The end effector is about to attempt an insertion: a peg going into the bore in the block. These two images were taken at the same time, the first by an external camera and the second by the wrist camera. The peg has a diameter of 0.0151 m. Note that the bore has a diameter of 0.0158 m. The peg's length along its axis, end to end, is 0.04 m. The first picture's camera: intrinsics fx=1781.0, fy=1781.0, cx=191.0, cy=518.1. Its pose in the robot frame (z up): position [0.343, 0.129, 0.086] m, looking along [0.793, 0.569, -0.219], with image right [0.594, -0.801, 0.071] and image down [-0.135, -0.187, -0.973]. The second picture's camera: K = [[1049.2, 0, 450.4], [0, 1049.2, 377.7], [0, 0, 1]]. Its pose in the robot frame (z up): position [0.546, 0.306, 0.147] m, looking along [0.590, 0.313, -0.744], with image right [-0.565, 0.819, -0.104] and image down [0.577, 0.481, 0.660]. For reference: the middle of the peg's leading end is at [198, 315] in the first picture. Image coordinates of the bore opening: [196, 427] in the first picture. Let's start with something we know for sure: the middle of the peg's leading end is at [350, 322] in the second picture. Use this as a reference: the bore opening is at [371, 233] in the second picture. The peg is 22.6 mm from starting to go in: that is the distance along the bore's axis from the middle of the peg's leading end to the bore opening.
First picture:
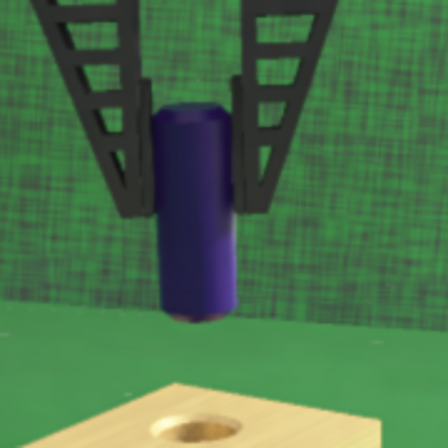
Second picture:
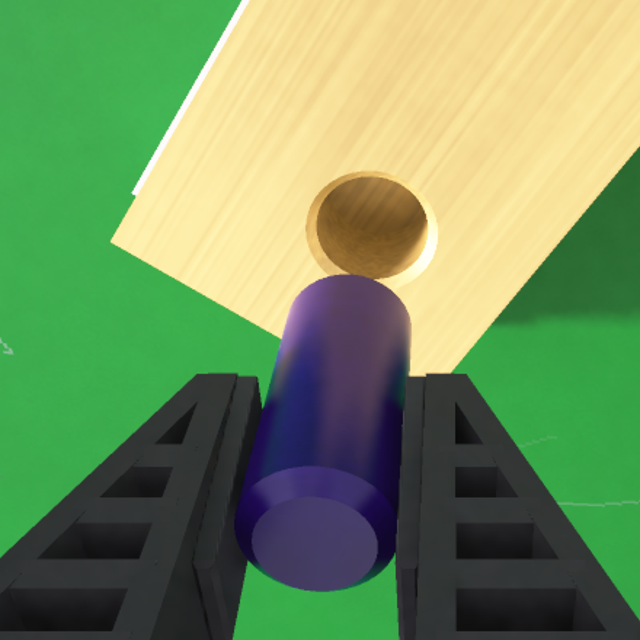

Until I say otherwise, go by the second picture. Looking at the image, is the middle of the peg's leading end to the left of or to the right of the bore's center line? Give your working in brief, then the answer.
Tip at [350, 322], bore at [371, 233]
Gap along the axis ≈ 22.6 mm
Pushed straight in, it lands at [363, 241]
Its miss has a component of 6.9 px to the left
Scale that way ≈ 7.19 px/mm
Offset = 6.9 / 7.19 = 1.0 mm
So: Left

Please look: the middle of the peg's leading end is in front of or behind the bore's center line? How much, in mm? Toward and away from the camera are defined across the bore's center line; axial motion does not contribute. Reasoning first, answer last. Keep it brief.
The second picture: tip at [350, 322], bore at [371, 233]
The first picture: tip at [198, 315], bore at [196, 427]
Let g be the gap along the axis, d the offset away from the second picture's camera, and s the offset to the right in the second picture
s ≈ -1.0 mm
In the second picture it looks 11.0 mm out along the axis: 0.43 g + 0.9 d + 0.01 s = 11.0
In the first picture it looks 21.8 mm out along the axis: 0.95 g + 0.3 d + 0.07 s = 21.8
Solving: g = 22.6 mm, d = 1.5 mm
So: 1.5 mm behind
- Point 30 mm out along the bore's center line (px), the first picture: [191, 279]
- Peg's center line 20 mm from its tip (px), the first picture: [195, 213]
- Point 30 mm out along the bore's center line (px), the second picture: [355, 344]
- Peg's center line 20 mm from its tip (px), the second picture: [335, 416]
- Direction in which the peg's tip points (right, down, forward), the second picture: [0.00, -0.54, 0.84]
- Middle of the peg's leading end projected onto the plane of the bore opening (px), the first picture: [202, 425]
